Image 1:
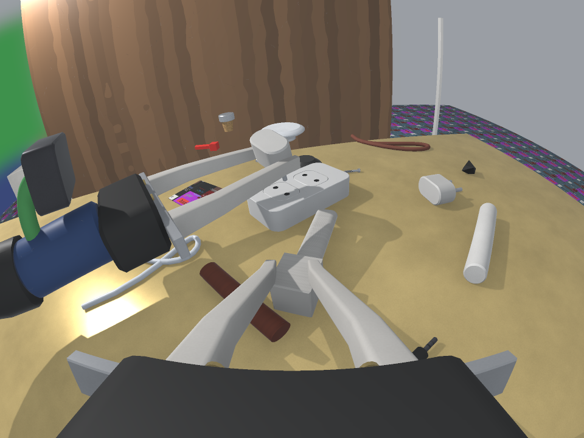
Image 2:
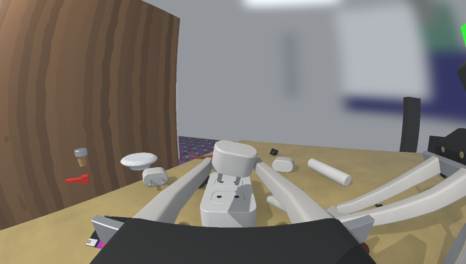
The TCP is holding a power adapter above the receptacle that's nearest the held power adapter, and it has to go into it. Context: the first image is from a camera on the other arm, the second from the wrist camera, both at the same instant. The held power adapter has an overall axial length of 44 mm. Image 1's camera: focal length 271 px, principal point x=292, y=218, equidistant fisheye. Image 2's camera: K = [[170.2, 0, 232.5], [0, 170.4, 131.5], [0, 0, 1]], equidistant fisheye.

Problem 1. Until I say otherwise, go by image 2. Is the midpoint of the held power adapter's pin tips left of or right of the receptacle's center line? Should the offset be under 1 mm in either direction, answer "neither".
neither
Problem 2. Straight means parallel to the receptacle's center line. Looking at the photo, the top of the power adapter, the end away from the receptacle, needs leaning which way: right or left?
left
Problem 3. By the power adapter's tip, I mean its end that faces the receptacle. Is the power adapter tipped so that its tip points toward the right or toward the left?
Its tip points toward the left.
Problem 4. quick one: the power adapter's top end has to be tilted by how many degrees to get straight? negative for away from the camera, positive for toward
-17°
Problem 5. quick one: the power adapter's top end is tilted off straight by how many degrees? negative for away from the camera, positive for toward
+17°
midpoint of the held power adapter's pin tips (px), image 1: x=279, y=175
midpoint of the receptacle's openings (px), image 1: x=281, y=190
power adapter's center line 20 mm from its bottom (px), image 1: x=274, y=160
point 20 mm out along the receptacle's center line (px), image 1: x=278, y=172
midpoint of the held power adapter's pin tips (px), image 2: x=227, y=183
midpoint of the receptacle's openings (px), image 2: x=227, y=196
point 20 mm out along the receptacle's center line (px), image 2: x=227, y=180
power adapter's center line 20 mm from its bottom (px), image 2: x=231, y=168
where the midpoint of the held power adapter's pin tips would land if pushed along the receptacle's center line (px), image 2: x=227, y=196
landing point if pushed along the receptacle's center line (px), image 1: x=280, y=190
